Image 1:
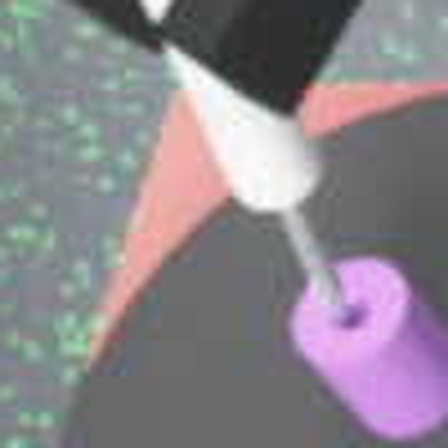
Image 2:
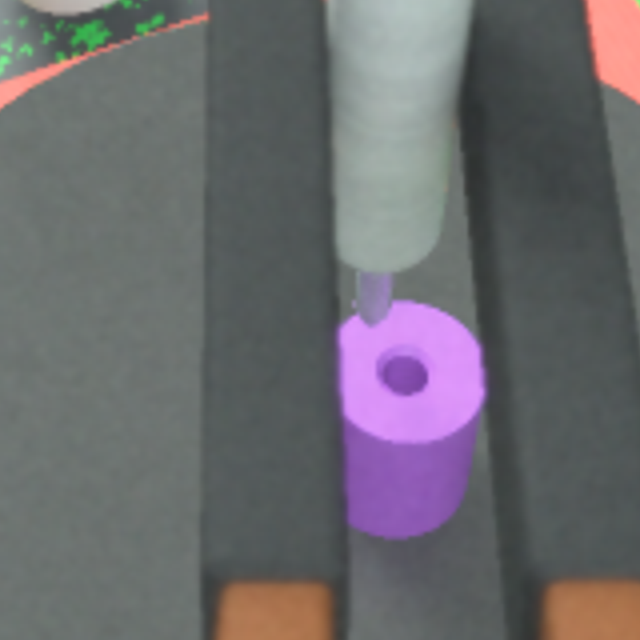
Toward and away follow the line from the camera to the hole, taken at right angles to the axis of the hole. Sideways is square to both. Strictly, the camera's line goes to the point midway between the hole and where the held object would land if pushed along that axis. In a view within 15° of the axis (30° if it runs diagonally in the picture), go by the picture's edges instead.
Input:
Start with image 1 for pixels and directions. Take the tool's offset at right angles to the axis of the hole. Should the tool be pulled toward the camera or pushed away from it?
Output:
pushed
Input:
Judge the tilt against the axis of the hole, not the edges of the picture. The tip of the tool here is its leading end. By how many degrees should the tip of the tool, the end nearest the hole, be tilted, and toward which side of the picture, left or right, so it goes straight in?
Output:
11.2° to the right
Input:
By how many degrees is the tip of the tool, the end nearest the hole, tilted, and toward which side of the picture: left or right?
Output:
11.2° to the left
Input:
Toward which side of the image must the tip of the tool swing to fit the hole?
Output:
Right
